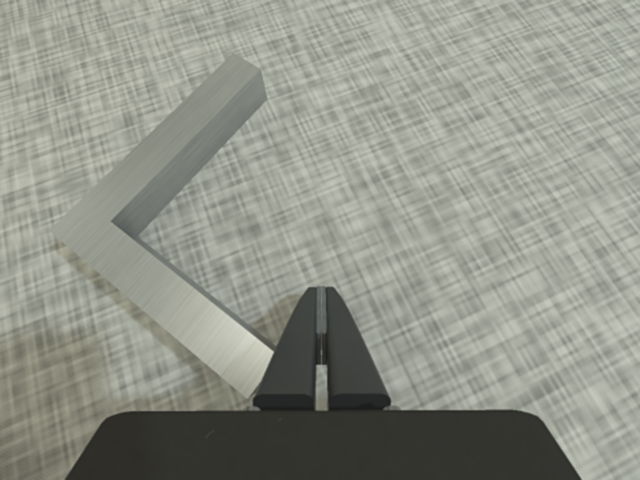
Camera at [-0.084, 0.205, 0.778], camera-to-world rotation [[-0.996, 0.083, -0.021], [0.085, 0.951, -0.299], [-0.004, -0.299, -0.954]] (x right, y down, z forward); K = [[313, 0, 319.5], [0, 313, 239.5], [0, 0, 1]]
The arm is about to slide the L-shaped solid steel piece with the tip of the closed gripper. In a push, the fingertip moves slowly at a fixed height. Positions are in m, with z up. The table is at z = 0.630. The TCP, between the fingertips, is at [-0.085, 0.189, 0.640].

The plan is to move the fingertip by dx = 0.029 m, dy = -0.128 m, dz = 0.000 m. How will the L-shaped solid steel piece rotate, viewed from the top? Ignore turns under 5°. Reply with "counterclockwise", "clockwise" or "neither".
counterclockwise
